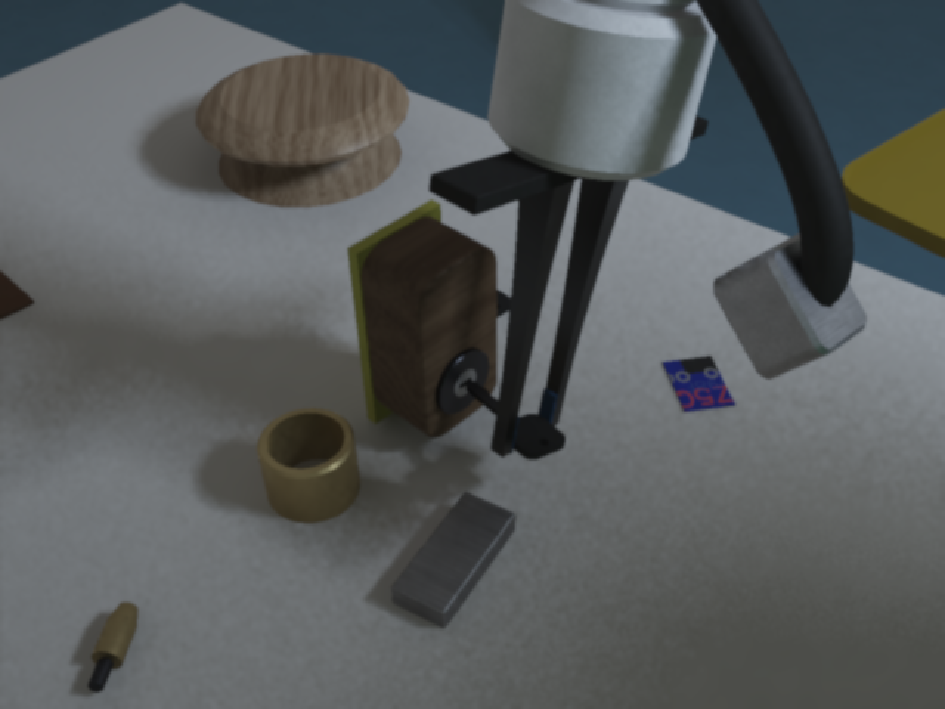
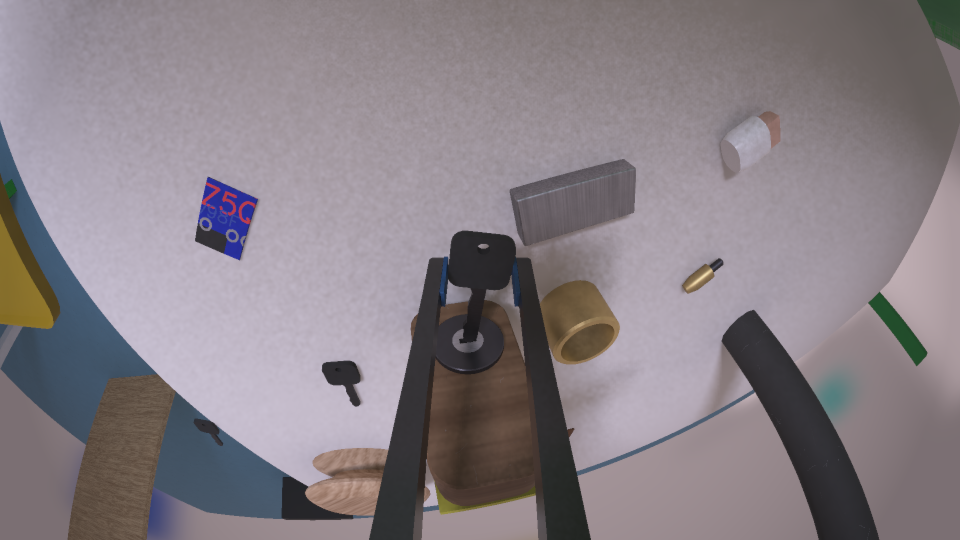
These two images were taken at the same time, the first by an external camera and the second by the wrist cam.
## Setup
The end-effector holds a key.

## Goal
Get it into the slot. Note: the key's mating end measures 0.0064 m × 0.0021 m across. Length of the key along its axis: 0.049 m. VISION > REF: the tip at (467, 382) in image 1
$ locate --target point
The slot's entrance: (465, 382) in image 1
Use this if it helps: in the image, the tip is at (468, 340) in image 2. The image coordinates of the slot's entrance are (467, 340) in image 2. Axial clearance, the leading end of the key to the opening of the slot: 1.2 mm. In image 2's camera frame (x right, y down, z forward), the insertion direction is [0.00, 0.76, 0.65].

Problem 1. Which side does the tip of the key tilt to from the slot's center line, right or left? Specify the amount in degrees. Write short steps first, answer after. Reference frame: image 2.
Tip at (468, 340)
30 mm back along its center line: (477, 283)
If it were straight, that would be at (466, 284)
The difference has a component of 11.5 px right
At about 3.01 px/mm, that's 11.5 / 3.01 = 3.8 mm
Its back end leans asin(3.8 / 30) = 7° that way, so its tip points left
Answer: left, 7°

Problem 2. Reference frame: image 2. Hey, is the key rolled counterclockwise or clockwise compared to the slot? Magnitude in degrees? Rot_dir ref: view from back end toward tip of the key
clockwise, 12°

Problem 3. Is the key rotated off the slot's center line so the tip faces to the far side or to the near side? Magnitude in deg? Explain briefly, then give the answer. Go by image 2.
If it were straight, the key would be seen about 38° from end-on
It's seen about 40° from end-on
Its back end leans 40 - 38 = 2° to the far side, so its tip points to the near side
Answer: near side, 2°
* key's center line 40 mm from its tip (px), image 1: (534, 437)
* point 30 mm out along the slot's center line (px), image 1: (521, 418)
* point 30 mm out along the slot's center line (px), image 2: (465, 284)
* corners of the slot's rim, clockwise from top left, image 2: (458, 339), (475, 336), (476, 341), (459, 343)
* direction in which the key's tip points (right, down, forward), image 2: [-0.13, 0.77, 0.62]
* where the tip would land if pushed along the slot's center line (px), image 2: (468, 342)
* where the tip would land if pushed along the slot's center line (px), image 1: (465, 380)

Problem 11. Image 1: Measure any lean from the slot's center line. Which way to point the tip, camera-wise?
Toward the camera.

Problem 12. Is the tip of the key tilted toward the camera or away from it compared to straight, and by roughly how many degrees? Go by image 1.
Away from the camera, 4°
